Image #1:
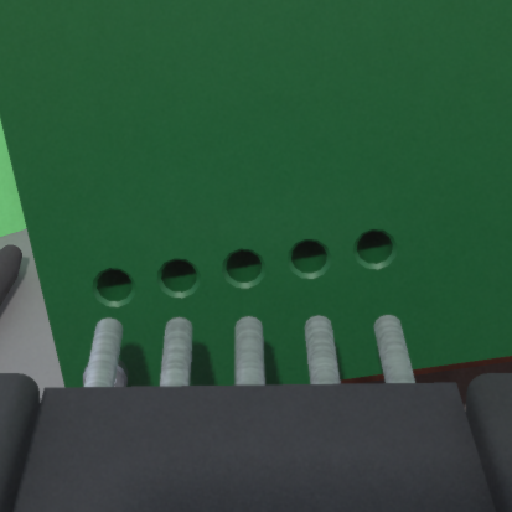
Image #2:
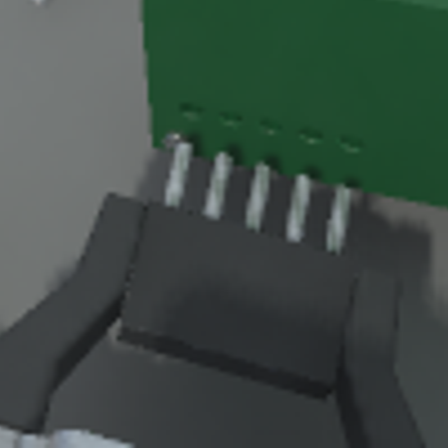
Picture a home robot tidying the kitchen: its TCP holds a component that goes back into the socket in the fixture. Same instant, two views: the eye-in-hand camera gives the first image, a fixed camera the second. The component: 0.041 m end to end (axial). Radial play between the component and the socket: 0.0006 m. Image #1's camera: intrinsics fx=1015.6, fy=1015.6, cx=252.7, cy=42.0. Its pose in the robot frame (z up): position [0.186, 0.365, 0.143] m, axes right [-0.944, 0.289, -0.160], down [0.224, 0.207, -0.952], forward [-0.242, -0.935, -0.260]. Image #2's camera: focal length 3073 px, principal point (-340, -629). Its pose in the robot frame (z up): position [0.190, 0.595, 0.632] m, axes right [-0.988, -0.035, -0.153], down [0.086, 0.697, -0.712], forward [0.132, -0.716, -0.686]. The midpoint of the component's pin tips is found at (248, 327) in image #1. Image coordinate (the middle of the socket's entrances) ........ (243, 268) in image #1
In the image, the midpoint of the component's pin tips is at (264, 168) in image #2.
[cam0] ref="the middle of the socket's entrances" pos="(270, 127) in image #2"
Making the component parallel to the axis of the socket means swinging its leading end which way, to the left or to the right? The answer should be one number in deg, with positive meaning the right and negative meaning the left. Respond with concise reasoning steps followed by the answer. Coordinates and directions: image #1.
Leading end at (248, 327)
20 mm back along its center line: (252, 456)
If it were straight, that would be at (247, 439)
The difference has a component of 4.3 px to the right
At about 10.38 px/mm, that's 4.3 / 10.38 = 0.4 mm
Its rear end leans asin(0.4 / 20) = 1° that way, so its leading end points to the left
Answer: 1
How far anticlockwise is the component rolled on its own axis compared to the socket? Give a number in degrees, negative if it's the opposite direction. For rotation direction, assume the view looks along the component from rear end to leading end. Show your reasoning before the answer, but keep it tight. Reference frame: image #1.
Across its leading end, its midline runs from (96, 329) to (400, 326)
Matched to the socket, that would run from (99, 349) to (399, 305)
So it's rolled about 9° clockwise
Answer: -9
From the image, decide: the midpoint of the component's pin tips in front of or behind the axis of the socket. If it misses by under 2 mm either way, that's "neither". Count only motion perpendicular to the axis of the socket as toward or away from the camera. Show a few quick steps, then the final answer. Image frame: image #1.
Image #1: leading end at (248, 327), socket at (243, 268)
Image #2: leading end at (264, 168), socket at (270, 127)
Let g be the gap along the axis, d the offset away from image #1's camera, and s the offset to the right in image #1
s ≈ 0.7 mm
In image #1 it looks 6.6 mm out along the axis: 0.47 g + 0.88 d - 0.01 s = 6.6
In image #2 it looks 8.1 mm out along the axis: 0.86 g + 0.51 d + 0.02 s = 8.1
Solving: g = 7.2 mm, d = 3.6 mm
Answer: behind
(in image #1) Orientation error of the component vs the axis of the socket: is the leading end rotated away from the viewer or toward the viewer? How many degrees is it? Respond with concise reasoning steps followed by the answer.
If it were straight, the component would be seen about 31° from end-on
It's seen about 37° from end-on
Its rear end leans 37 - 31 = 6° away from the viewer, so its leading end points toward the viewer
Answer: toward, 6 degrees
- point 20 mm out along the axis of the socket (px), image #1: (242, 362)
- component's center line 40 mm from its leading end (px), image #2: (224, 358)
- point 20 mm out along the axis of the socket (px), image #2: (251, 214)
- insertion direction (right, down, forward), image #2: [0.32, -0.69, 0.65]
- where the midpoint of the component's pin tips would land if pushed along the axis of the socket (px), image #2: (271, 137)
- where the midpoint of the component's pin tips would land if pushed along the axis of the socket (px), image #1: (249, 296)
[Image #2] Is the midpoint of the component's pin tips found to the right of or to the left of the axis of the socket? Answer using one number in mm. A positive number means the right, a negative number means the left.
0.5
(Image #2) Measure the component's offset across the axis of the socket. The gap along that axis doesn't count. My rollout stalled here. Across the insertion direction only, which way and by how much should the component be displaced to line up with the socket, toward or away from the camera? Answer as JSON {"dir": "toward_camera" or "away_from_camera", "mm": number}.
{"dir": "toward_camera", "mm": 3.7}
